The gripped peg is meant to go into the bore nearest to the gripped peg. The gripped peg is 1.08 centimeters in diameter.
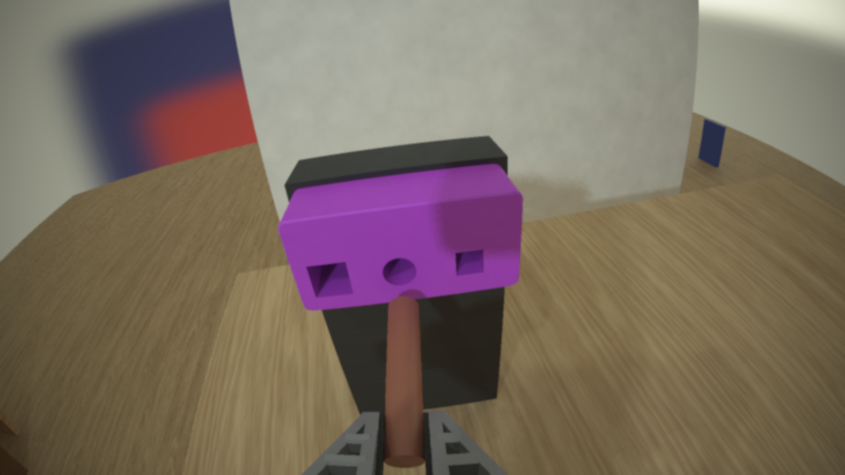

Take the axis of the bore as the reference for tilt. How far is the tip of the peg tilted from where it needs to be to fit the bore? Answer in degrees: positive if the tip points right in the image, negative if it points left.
+3.3°
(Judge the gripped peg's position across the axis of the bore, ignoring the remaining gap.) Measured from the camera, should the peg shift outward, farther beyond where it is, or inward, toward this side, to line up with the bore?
Inward
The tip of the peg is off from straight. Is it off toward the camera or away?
toward
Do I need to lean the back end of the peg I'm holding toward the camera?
Yes.
